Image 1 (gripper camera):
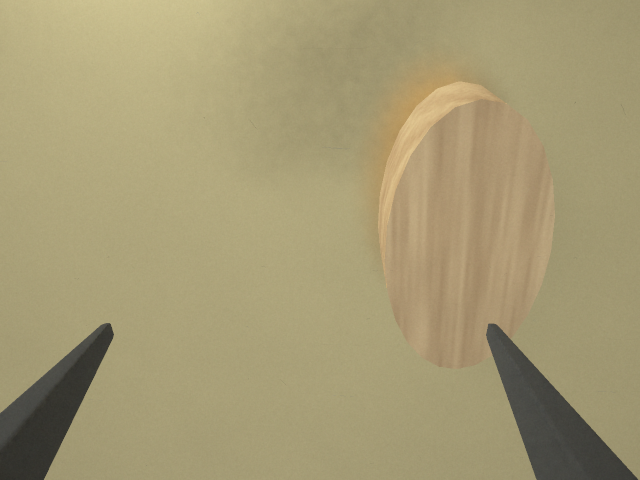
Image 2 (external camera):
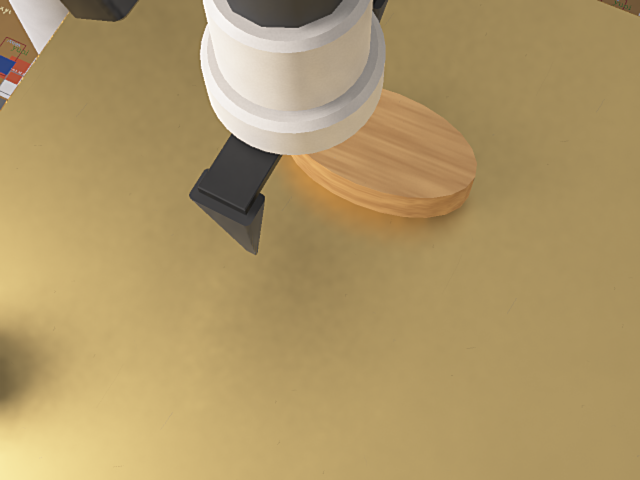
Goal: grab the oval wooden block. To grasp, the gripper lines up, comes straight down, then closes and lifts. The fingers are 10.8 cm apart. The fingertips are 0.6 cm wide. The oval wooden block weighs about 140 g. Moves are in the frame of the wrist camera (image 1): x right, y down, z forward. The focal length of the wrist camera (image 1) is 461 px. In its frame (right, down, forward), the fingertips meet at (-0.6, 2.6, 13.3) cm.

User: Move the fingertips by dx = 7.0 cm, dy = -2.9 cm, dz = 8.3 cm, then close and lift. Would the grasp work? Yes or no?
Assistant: Yes

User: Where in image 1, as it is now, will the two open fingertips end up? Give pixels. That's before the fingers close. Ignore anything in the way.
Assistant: (340, 234) and (573, 233)
